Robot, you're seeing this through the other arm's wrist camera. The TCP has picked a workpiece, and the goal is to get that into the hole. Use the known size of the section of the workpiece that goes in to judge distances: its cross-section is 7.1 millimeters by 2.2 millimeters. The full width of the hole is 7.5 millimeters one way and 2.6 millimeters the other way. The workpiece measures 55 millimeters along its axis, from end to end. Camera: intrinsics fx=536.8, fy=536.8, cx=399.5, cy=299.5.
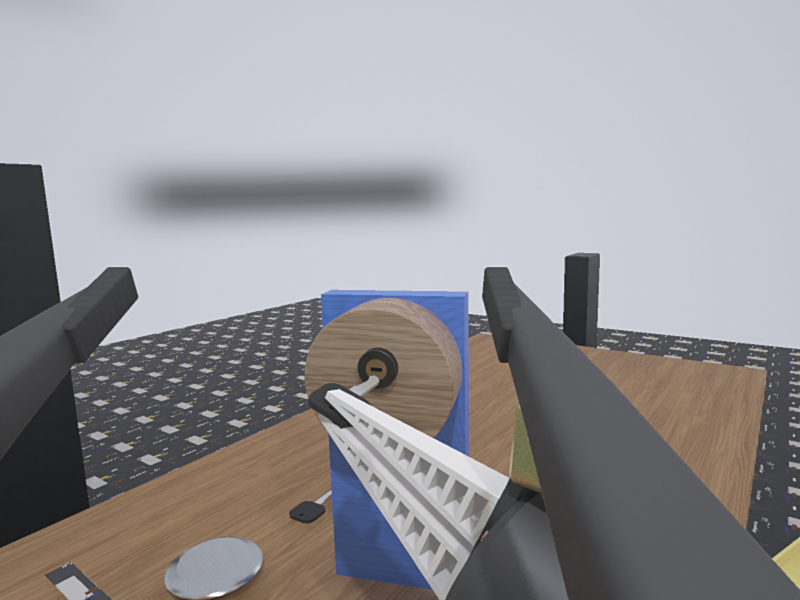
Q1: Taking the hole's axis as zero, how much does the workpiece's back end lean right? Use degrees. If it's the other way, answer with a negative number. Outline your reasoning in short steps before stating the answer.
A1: Tip at [375, 378]
50 mm back along its center line: [331, 410]
If it were straight, that would be at [344, 410]
The difference has a component of 13.8 px left
At about 1.95 px/mm, that's 13.8 / 1.95 = 7.1 mm
Its back end leans asin(7.1 / 50) = 8° that way, so its tip points right
Final answer: -8

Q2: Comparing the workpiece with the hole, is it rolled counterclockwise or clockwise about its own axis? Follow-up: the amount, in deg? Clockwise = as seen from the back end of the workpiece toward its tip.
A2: Clockwise, 24 degrees

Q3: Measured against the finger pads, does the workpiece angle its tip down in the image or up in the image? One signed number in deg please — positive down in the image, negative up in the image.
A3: -3

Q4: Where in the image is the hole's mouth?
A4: [376, 369]

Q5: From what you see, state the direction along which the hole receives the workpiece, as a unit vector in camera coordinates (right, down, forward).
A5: [0.25, -0.18, 0.95]

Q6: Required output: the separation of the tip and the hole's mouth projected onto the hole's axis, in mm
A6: 15.7 mm

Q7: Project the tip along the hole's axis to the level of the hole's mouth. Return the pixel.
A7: [383, 369]

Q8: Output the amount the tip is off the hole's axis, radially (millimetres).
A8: 4.4 mm
